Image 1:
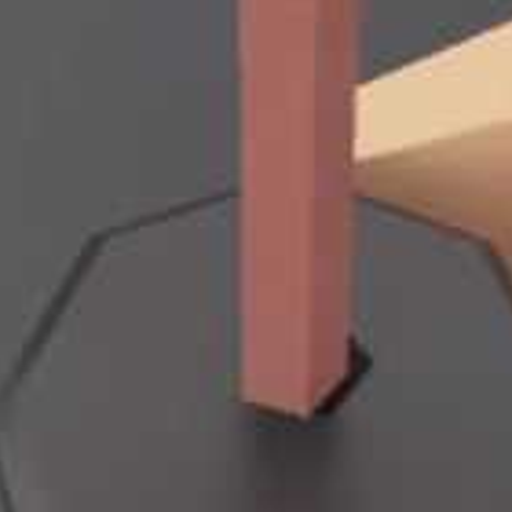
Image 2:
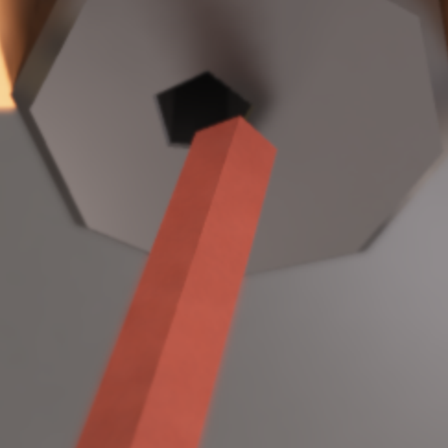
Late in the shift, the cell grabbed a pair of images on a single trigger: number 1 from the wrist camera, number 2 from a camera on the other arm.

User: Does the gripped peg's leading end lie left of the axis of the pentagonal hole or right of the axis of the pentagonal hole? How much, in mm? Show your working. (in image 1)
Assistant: Leading end at (290, 376), pentagonal hole at (308, 359)
Gap along the axis ≈ 3.5 mm
Pushed straight in, it lands at (289, 399)
Its miss has a component of 18.6 px left
Scale that way ≈ 12.47 px/mm
Offset = 18.6 / 12.47 = 1.5 mm
=> 1.5 mm left
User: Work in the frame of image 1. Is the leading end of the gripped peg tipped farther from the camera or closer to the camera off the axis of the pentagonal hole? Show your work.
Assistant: Leading end at (290, 376)
30 mm back along its center line: (293, 86)
If it were straight, that would be at (291, 143)
The difference has a component of 61.3 px farther from the camera
At about 11.57 px/mm, that's 61.3 / 11.57 = 5.3 mm
Its tail end leans asin(5.3 / 30) = 10° that way, so its leading end points closer to the camera
=> Closer
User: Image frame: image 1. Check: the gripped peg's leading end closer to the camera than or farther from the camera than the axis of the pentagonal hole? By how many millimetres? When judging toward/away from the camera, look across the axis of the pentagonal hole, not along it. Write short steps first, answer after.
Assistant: Image 1: leading end at (290, 376), pentagonal hole at (308, 359)
Image 2: leading end at (235, 149), pentagonal hole at (202, 114)
Let g be the gap along the axis, d the offset away from image 1's camera, and s the offset to the right in image 1
s ≈ -1.5 mm
In image 1 it looks -1.4 mm out along the axis: 0.52 g + 0.86 d + 0.01 s = -1.4
In image 2 it looks 3.6 mm across the axis (right is positive): -1.0 d + 0.06 s = 3.6
Solving: g = 3.4 mm, d = -3.7 mm
=> 3.7 mm closer
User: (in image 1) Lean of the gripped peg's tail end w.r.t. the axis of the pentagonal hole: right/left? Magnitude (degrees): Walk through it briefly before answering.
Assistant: Leading end at (290, 376)
30 mm back along its center line: (293, 86)
If it were straight, that would be at (291, 143)
The difference has a component of 1.0 px right
At about 14.56 px/mm, that's 1.0 / 14.56 = 0.1 mm
Its tail end leans asin(0.1 / 30) = 0° that way
=> 0°
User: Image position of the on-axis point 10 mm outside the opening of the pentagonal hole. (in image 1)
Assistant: (310, 290)
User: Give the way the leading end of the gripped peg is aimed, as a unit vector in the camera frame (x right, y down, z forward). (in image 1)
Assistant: [0.00, 0.82, 0.58]
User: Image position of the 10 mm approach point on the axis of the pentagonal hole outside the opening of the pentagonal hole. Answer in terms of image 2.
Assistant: (199, 172)
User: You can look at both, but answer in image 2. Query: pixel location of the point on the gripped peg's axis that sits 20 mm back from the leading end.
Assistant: (194, 276)
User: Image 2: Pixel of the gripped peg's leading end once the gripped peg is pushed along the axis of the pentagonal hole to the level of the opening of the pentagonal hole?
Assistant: (235, 130)
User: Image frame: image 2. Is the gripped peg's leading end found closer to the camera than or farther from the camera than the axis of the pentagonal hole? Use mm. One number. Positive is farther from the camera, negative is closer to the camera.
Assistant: 1.8
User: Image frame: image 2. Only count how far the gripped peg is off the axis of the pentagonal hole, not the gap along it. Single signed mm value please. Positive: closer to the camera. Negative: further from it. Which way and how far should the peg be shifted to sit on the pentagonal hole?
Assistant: 1.8
